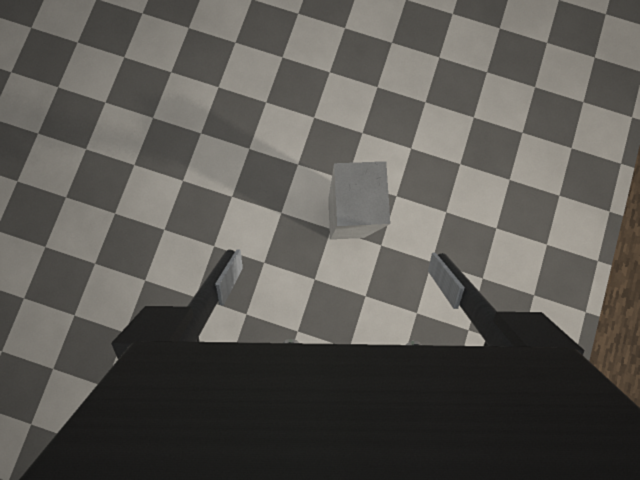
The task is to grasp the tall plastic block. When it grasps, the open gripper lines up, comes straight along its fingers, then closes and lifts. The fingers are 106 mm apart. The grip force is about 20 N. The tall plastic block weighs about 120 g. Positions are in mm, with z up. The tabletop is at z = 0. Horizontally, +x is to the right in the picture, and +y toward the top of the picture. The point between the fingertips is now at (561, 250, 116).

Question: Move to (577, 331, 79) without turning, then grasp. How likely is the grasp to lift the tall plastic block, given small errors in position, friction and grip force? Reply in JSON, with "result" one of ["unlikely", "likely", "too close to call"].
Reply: {"result": "too close to call"}

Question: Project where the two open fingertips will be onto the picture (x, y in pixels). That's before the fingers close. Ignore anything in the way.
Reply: (280, 147) and (426, 150)

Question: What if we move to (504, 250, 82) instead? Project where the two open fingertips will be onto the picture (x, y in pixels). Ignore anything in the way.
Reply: (172, 259) and (326, 261)

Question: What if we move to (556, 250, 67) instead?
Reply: (254, 259) and (396, 261)

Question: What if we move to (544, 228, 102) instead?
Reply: (219, 296) and (394, 299)

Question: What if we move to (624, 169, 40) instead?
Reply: (343, 358) and (471, 360)

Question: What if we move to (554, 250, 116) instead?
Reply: (228, 258) and (416, 261)

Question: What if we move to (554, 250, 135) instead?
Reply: (216, 258) and (432, 261)

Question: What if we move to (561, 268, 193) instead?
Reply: (164, 191) and (541, 198)

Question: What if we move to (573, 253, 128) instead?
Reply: (258, 252) and (462, 256)
